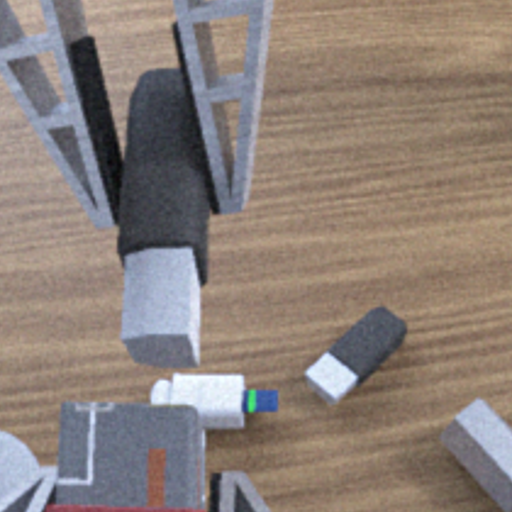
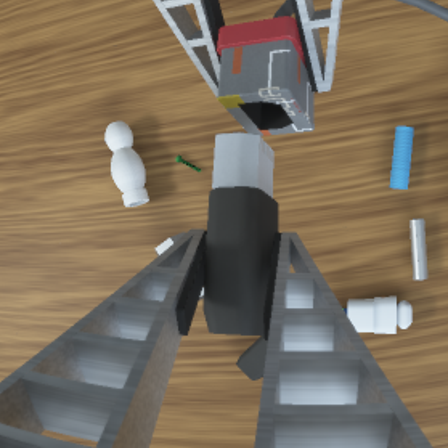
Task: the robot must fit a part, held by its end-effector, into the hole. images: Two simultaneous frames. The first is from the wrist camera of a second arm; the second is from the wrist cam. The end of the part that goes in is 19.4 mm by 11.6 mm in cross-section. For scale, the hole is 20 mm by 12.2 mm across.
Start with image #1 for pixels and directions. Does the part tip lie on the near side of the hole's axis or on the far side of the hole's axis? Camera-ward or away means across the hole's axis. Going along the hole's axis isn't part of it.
near side
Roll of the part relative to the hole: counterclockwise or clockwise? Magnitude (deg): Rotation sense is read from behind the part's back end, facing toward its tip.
clockwise, 1°
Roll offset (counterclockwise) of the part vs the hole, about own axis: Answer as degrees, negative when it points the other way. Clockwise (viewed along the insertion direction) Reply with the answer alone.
-1
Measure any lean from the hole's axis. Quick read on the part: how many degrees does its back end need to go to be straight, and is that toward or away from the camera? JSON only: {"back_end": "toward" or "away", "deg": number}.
{"back_end": "toward", "deg": 2}
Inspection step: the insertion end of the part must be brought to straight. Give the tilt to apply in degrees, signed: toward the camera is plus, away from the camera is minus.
-2°
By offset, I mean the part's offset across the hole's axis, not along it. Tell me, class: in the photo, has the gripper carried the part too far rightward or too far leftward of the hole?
It has carried it too far rightward.
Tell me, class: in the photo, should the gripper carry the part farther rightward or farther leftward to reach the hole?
It should carry it farther leftward.
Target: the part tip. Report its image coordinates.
[160, 352]
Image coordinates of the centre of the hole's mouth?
[139, 419]
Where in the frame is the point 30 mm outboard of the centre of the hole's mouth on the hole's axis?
[145, 260]
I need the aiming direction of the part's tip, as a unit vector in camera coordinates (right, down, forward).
[0.00, 0.91, -0.42]
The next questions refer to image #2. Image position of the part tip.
[247, 144]
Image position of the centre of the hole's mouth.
[268, 116]
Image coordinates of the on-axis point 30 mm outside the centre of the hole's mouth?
[264, 212]
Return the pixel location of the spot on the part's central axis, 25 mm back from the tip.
[243, 229]
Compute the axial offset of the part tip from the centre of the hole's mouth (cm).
1.1 cm
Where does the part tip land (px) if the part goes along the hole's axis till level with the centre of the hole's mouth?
[249, 110]
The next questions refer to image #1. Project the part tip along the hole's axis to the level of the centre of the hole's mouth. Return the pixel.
[158, 414]
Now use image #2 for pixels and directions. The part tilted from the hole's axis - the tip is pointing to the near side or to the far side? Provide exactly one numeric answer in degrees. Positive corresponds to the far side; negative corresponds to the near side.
-2
